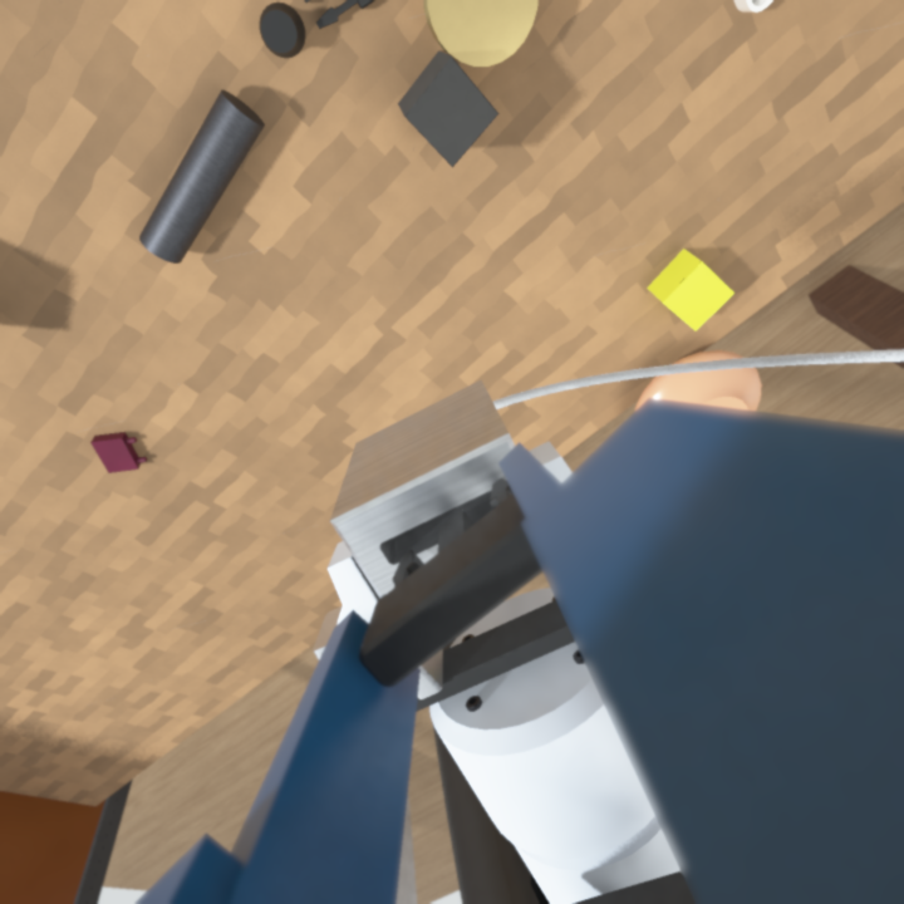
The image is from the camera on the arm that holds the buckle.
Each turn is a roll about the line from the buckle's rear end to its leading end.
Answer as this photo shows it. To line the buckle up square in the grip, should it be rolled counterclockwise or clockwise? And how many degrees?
Counterclockwise, 6°

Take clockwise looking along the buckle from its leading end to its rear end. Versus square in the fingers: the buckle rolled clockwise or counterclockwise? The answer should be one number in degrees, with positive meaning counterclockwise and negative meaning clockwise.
+6

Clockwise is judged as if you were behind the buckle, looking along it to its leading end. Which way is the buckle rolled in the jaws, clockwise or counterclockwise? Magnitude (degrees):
Clockwise, 6°

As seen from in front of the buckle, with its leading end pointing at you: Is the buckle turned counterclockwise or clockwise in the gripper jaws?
Counterclockwise
